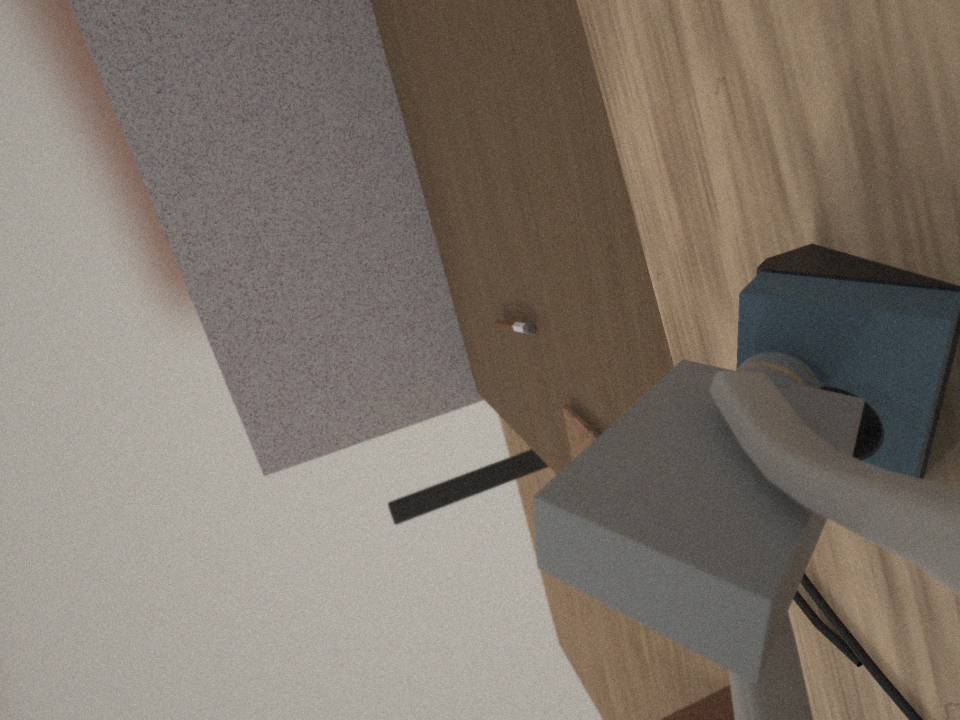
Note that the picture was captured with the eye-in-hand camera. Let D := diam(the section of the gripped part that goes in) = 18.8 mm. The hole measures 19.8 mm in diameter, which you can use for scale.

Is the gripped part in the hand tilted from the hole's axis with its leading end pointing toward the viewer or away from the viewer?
Away

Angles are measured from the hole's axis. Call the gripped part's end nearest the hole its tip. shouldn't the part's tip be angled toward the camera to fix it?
yes

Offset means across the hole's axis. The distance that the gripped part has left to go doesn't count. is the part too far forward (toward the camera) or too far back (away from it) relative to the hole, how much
too far forward, 5 mm

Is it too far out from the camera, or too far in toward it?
Too far in toward the camera, 5 mm.
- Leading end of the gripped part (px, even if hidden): (776, 387)
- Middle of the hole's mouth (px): (830, 425)
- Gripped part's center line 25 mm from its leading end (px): (740, 437)
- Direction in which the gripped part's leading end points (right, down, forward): [0.65, -0.37, 0.67]
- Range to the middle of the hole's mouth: 15.6 cm
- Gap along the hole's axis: 3 mm
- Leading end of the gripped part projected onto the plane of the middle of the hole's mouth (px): (781, 380)
